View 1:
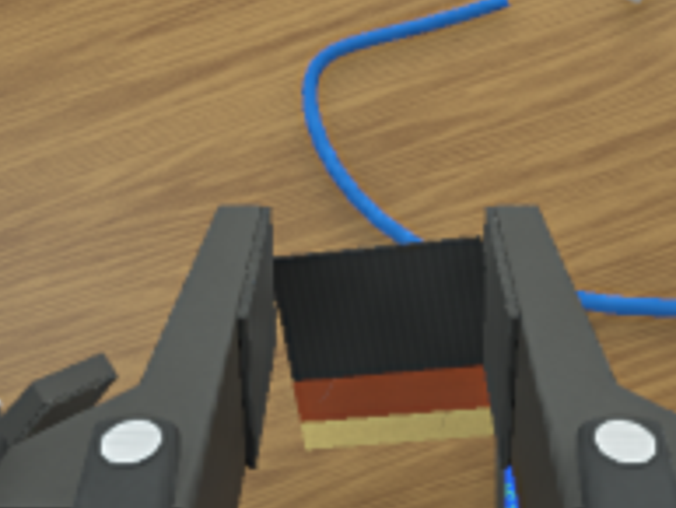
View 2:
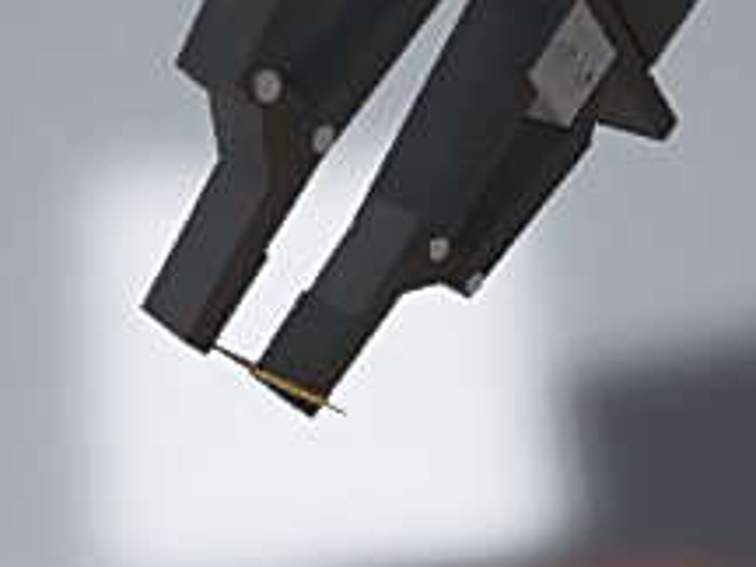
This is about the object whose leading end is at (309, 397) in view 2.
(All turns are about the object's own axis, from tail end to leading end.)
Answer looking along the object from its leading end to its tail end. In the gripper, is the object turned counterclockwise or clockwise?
Counterclockwise

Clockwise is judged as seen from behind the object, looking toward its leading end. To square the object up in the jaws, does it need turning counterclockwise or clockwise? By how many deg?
5° counterclockwise

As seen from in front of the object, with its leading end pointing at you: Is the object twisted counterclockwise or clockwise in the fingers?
Counterclockwise
